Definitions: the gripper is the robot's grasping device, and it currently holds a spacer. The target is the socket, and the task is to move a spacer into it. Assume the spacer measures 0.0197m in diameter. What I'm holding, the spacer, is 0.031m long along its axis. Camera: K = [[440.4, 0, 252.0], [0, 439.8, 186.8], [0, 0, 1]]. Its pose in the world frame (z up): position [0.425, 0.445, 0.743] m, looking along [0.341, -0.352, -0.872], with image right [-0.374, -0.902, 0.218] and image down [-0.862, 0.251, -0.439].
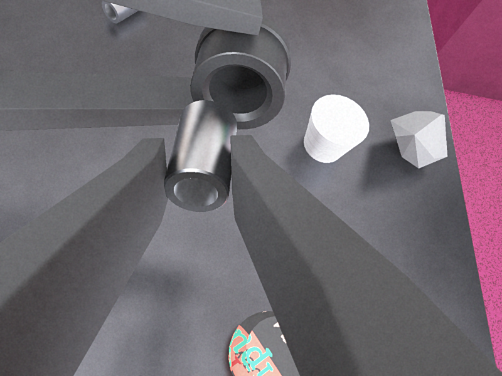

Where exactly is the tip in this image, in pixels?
(208,123)

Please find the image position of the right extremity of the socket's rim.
(265,100)

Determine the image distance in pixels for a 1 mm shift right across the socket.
2.9

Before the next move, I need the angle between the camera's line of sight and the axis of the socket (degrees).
38 deg

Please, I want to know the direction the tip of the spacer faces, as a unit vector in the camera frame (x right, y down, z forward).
[0.05, -0.75, 0.65]

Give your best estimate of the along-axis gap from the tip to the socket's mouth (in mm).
7.9 mm

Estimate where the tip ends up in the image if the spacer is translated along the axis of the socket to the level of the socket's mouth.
(211,108)

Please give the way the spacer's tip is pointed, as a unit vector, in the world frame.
[0.85, -0.47, -0.23]

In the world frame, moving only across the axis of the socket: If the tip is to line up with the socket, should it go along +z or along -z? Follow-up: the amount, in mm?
+z, 8.6 mm

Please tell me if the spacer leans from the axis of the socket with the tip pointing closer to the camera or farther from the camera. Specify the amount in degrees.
farther, 1 deg

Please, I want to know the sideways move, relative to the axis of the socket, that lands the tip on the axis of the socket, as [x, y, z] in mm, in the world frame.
[-2.1, -7.3, 8.6]

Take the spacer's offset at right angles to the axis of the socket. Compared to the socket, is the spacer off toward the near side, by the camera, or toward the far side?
Toward the far side, 8.5 mm.

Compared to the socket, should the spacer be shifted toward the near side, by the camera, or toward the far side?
Toward the near side, 8.5 mm.

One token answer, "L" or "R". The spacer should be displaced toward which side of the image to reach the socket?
R

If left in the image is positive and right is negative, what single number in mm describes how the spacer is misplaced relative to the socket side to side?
+7.8 mm
